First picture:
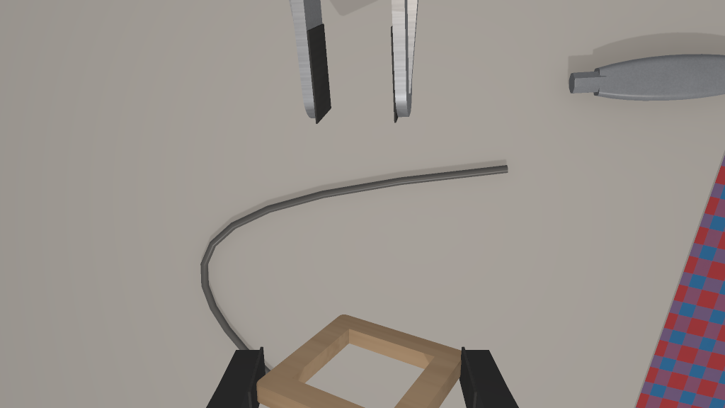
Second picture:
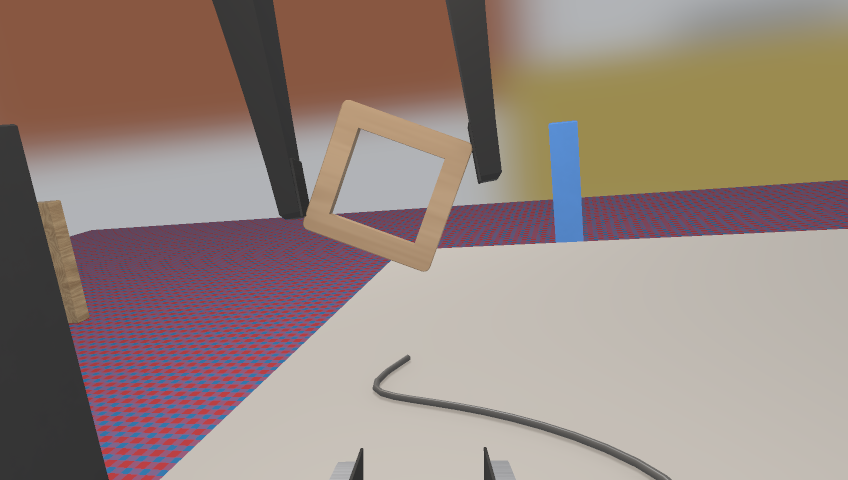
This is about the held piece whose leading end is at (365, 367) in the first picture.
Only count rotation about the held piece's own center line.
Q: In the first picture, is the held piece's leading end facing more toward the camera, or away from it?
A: Toward
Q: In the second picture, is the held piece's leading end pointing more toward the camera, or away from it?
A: Toward
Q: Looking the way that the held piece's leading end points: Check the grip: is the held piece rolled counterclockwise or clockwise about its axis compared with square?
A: Counterclockwise
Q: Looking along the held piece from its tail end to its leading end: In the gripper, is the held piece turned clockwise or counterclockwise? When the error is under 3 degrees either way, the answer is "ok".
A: Counterclockwise
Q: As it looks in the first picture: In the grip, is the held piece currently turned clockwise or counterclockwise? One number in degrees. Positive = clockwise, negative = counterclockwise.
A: 31
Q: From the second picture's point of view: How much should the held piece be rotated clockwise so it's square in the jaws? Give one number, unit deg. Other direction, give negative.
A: -31
